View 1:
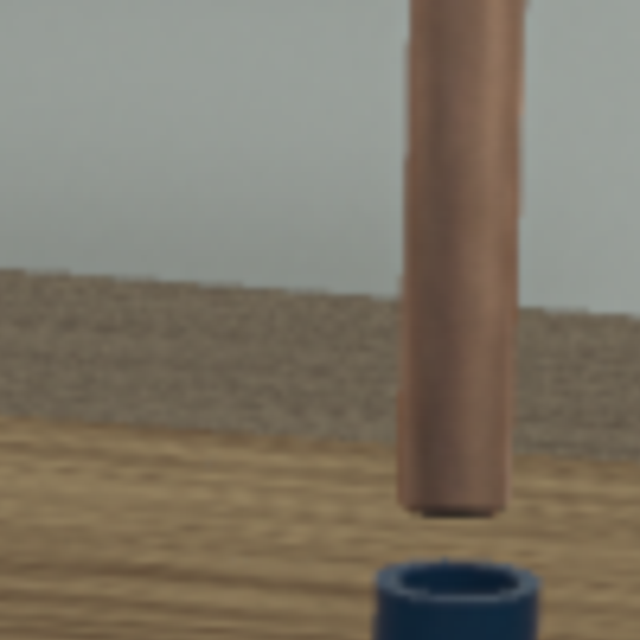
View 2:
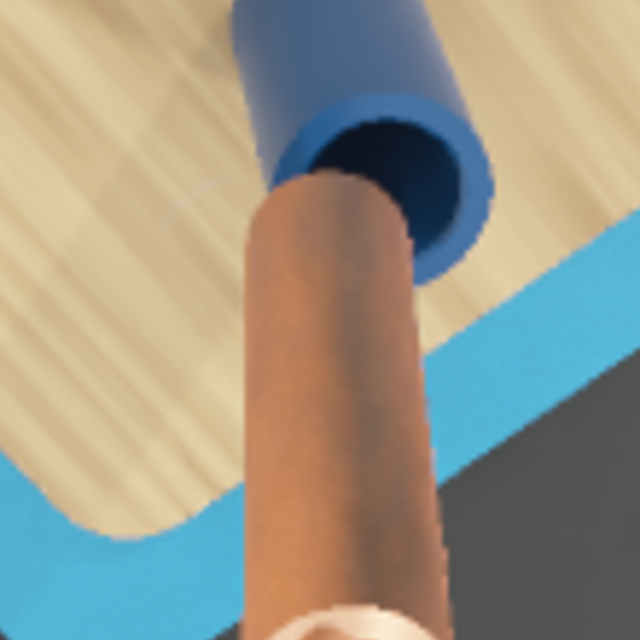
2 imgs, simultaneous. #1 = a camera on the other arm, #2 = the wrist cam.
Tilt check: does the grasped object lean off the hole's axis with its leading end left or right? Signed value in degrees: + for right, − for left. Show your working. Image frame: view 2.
Leading end at [326, 238]
30 mm back along its center line: [338, 454]
If it were straight, that would be at [384, 451]
The difference has a component of 45.0 px left
At about 15.94 px/mm, that's 45.0 / 15.94 = 2.8 mm
Its rear end leans asin(2.8 / 30) = 5° that way, so its leading end points right
=> 5
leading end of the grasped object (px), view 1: [453, 512]
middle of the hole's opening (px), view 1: [458, 579]
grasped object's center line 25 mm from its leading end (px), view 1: [460, 270]
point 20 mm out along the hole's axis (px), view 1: [466, 387]
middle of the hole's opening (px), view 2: [382, 195]
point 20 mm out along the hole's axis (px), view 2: [422, 322]
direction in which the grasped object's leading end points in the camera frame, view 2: [-0.03, -0.43, 0.90]
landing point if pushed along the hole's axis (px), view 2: [317, 203]
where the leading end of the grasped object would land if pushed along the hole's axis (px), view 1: [450, 567]
